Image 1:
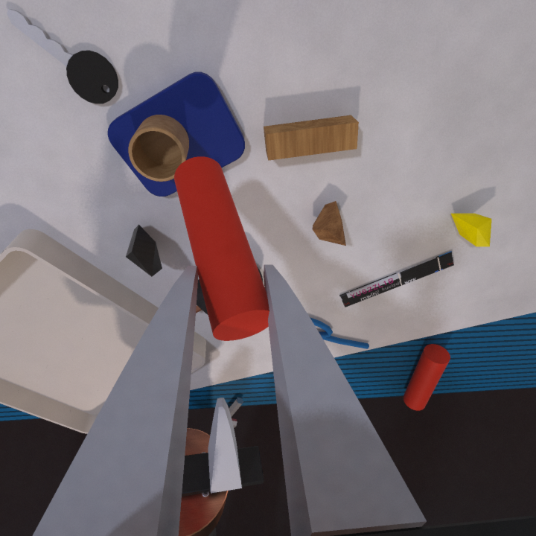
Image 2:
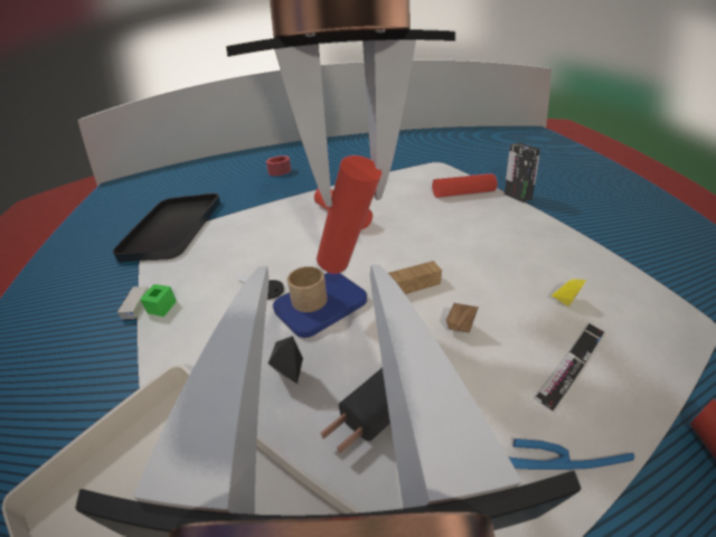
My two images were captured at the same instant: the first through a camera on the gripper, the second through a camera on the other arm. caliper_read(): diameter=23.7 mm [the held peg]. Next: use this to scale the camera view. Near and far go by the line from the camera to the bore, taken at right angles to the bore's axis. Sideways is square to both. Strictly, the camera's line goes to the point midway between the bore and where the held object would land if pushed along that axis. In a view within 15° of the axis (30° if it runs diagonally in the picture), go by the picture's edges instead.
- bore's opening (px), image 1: [157, 155]
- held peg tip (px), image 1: [198, 176]
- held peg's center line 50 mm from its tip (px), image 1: [223, 258]
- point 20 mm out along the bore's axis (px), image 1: [150, 171]
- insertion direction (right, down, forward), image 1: [-0.09, -0.62, 0.78]
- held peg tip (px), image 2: [332, 260]
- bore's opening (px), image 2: [305, 276]
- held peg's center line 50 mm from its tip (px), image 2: [348, 209]
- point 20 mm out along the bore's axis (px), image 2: [301, 254]
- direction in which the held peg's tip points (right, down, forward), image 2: [-0.24, 0.61, 0.76]
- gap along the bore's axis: 14 mm
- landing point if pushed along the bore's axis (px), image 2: [334, 275]
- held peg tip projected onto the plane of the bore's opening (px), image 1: [200, 165]
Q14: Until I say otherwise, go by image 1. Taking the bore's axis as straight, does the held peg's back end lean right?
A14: yes
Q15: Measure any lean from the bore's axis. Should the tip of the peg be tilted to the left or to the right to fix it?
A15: The tip should be tilted to the right.
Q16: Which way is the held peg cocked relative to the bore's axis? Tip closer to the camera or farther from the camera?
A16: closer
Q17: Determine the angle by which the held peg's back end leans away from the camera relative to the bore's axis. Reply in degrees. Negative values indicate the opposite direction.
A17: 13
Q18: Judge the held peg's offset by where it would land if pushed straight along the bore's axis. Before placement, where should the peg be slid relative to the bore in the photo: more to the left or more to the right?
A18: It should be slid more to the left.
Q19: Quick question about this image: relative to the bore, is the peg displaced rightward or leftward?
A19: It's displaced rightward.
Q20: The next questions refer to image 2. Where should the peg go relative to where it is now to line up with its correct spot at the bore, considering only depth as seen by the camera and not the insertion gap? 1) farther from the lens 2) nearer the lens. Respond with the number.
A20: 1
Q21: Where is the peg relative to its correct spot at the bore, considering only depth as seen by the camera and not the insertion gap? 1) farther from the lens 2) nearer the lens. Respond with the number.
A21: 2
